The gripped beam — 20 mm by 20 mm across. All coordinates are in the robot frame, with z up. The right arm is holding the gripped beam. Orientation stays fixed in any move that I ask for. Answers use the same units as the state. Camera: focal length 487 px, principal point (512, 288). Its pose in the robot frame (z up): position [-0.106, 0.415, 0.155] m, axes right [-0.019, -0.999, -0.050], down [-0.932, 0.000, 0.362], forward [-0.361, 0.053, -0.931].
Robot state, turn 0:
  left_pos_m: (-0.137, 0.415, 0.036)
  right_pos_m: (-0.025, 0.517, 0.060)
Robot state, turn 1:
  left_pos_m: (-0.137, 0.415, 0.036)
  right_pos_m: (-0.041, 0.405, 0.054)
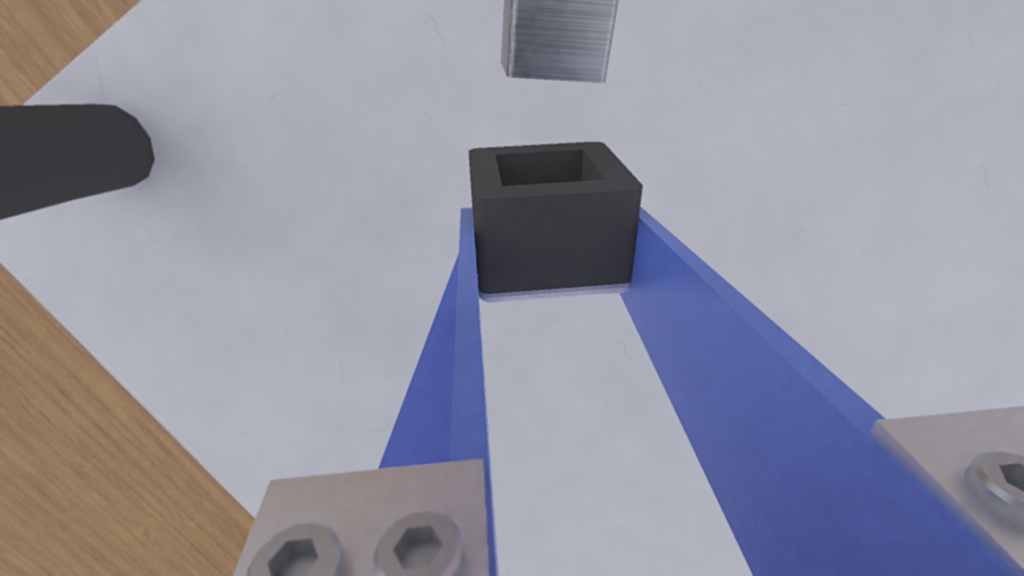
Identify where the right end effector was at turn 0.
(-0.025, 0.517, 0.060)
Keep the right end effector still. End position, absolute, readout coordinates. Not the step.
(-0.041, 0.405, 0.054)
